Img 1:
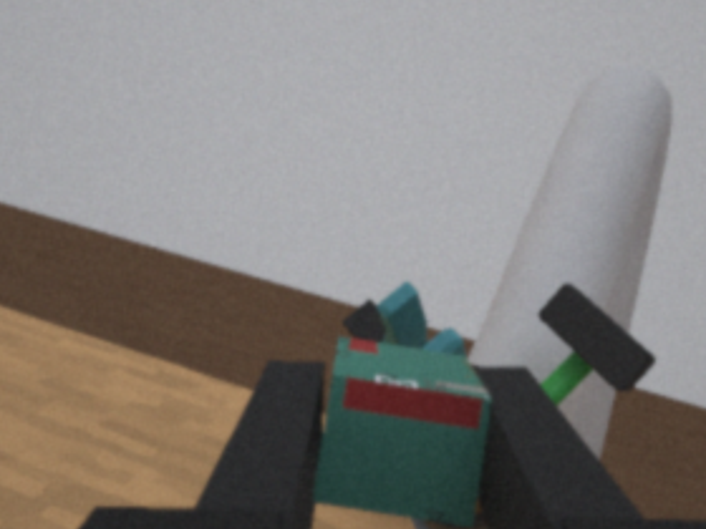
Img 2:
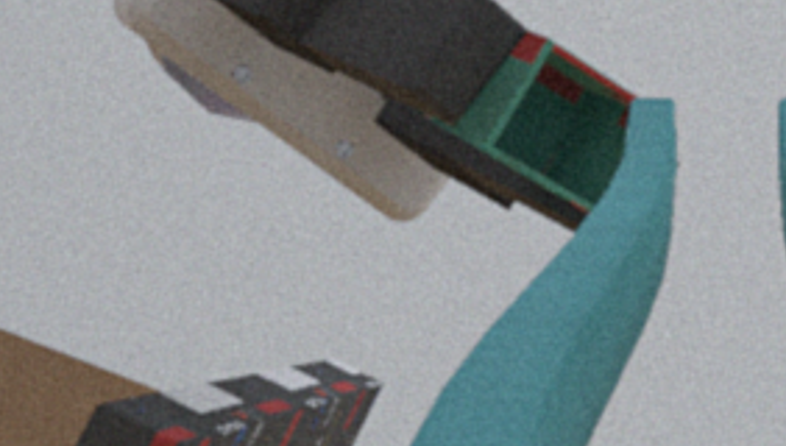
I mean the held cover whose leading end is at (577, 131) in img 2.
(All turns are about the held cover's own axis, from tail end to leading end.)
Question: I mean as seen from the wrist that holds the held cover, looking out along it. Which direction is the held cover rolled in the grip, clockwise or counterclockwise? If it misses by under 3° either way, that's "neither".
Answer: Clockwise
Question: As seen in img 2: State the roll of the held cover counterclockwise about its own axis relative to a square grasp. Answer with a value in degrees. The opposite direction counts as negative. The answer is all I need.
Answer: 7.5
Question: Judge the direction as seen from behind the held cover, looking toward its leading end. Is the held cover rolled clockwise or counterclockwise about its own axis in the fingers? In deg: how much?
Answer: Clockwise, 7.5°
